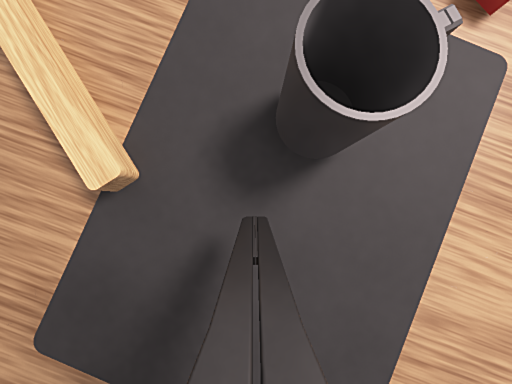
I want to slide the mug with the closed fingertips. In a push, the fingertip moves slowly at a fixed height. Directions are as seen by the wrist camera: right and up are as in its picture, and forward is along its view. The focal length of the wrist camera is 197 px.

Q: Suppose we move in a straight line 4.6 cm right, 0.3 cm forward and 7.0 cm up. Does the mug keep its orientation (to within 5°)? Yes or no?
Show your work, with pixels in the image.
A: The push goes from (254, 220) to (328, 106).
In the image, it goes mostly up.
The center of mass is at (339, 93). Projected to the push's height, it's at (347, 83).
The push's line passes through the center of mass.
Pushing up, through the center of mass, slides it with almost no turn.
Answer: Yes

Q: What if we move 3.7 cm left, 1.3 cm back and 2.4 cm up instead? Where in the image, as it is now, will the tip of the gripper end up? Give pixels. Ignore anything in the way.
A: (187, 178)

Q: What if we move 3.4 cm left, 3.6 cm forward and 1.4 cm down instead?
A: (212, 230)
